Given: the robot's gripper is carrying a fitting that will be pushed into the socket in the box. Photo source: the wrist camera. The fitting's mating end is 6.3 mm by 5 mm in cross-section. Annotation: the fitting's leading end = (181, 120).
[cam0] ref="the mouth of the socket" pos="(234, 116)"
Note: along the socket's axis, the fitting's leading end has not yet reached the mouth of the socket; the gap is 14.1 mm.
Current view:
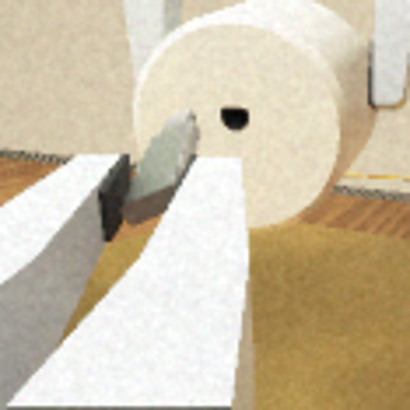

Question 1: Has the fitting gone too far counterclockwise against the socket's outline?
Yes

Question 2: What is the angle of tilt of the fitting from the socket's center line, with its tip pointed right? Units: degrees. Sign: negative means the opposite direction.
-16

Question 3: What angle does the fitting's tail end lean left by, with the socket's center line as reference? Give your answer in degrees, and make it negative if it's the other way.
-16

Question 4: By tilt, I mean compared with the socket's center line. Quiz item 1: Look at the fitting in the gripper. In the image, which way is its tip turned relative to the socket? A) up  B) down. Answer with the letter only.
A

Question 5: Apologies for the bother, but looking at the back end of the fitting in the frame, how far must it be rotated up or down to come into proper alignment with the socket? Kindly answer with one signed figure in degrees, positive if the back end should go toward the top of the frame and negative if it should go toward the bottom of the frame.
+2°
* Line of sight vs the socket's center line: 22 degrees
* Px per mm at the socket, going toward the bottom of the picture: 4.3
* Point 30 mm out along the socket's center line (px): (187, 148)
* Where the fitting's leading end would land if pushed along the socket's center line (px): (203, 107)
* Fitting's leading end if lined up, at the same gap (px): (214, 130)
